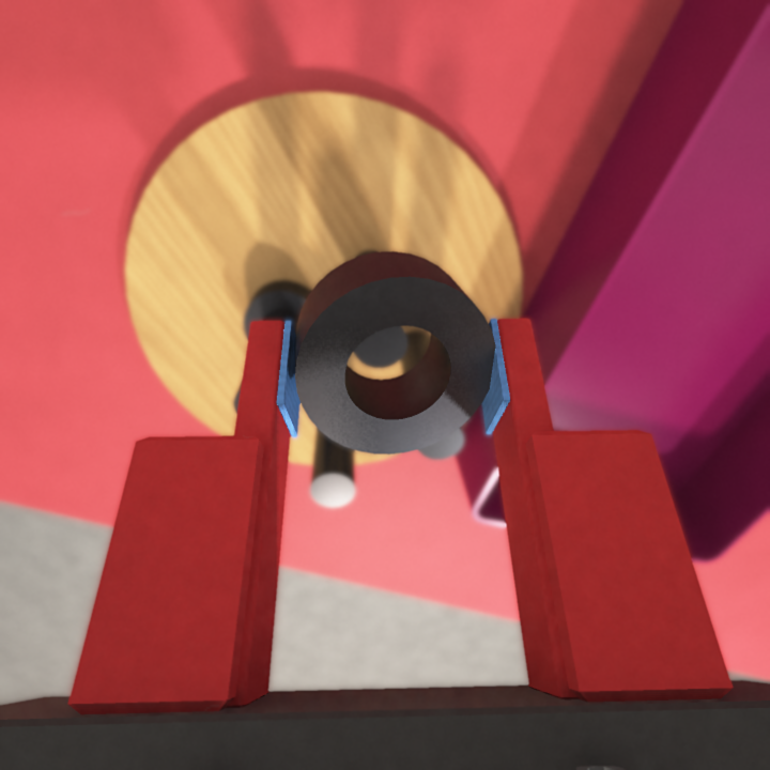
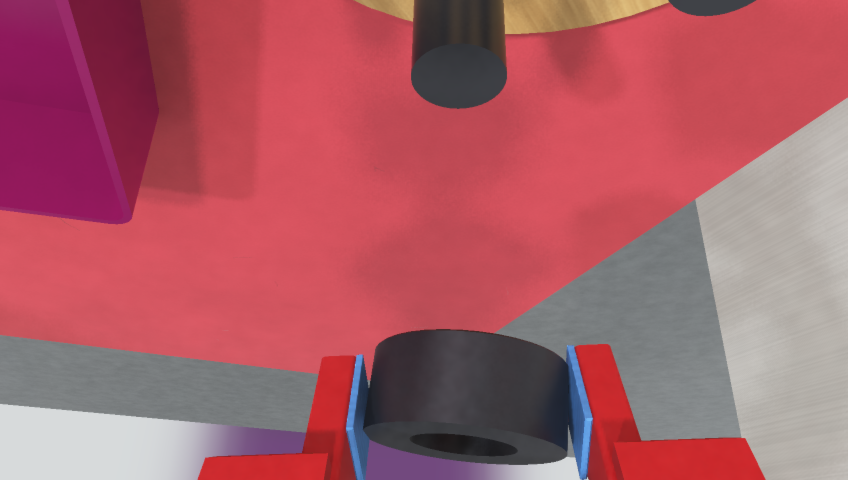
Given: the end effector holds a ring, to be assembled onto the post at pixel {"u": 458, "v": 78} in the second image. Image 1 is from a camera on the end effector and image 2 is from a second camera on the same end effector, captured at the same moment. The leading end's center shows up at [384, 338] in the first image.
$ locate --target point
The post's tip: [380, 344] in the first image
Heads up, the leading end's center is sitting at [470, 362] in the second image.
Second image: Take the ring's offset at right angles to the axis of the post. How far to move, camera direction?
20.7 mm toward the camera.
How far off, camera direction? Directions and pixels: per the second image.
20.7 mm too far from the camera.
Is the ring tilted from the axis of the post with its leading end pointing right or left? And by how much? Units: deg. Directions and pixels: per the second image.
Right, 5 deg
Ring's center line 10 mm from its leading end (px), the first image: [395, 366]
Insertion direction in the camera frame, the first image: [-0.07, -0.52, 0.85]
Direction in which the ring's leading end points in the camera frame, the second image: [0.12, -0.89, 0.45]
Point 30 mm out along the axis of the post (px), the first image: [387, 407]
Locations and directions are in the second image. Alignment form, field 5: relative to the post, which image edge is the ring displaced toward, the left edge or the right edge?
Right edge
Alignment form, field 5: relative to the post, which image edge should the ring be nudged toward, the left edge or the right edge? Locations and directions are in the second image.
Left edge
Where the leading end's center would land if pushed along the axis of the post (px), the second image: [468, 154]
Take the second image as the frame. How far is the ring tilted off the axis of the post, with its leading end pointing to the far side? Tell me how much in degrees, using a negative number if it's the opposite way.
0
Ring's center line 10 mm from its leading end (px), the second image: [464, 426]
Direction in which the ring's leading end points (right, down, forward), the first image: [-0.16, -0.52, 0.84]
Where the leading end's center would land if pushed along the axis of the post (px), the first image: [374, 268]
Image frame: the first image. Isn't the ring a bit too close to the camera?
Yes
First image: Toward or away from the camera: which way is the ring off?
Toward the camera
